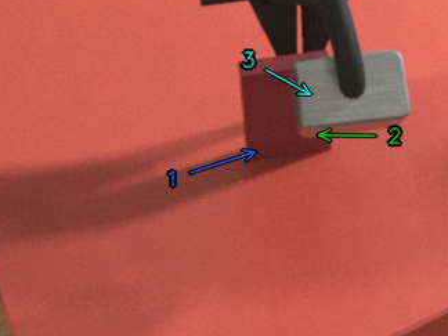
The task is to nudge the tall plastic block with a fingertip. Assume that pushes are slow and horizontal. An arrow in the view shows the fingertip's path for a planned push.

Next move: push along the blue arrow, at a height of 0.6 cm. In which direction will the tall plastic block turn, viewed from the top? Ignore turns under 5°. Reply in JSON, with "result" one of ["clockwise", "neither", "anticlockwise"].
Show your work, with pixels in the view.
The push goes from (190, 172) to (254, 152).
In the view, it goes mostly right.
The center of mass is at (286, 107). Projected to the push's height, it's at (287, 141).
The push's line passes through the center of mass.
Pushing right, through the center of mass, slides it with almost no turn.
Answer: {"result": "neither"}
